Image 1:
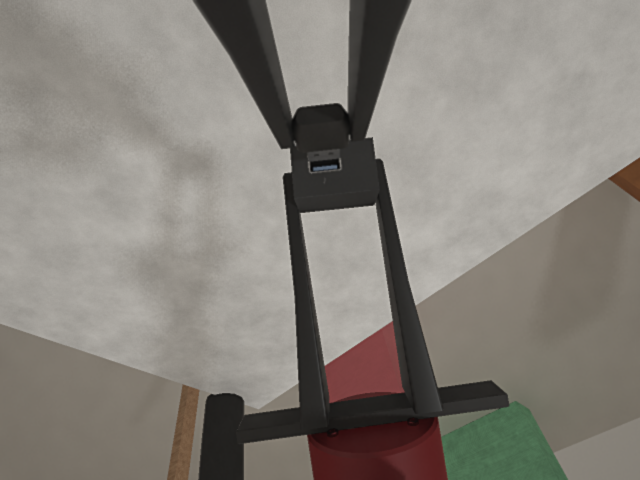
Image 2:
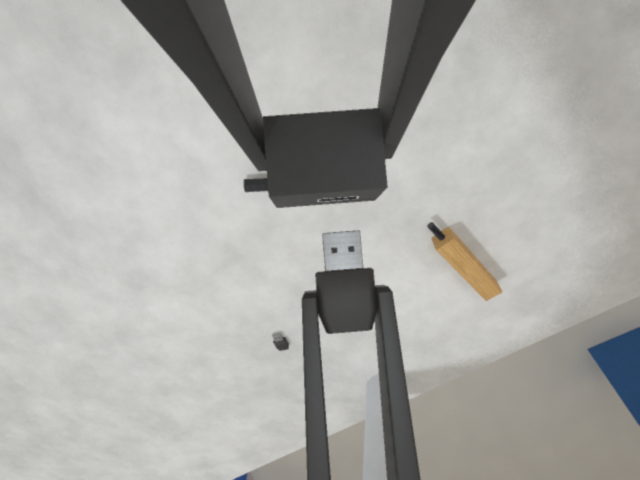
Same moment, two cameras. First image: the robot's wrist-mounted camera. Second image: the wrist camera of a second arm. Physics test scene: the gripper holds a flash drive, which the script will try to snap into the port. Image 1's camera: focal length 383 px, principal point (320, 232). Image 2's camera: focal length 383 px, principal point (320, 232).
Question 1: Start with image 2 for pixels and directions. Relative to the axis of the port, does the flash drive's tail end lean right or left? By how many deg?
0.0°
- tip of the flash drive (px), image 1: (323, 154)
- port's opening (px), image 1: (324, 165)
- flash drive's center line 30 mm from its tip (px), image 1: (319, 115)
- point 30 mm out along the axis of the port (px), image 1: (321, 131)
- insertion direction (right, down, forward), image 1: [0.05, 0.20, 0.98]
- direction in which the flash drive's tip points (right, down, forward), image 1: [0.05, 0.20, 0.98]
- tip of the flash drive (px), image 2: (340, 232)
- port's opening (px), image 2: (338, 199)
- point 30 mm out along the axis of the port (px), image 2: (345, 293)
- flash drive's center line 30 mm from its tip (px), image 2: (348, 327)
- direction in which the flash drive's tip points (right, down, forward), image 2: [-0.08, -0.99, 0.08]
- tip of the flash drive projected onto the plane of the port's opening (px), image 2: (338, 199)
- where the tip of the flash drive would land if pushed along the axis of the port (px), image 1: (324, 165)
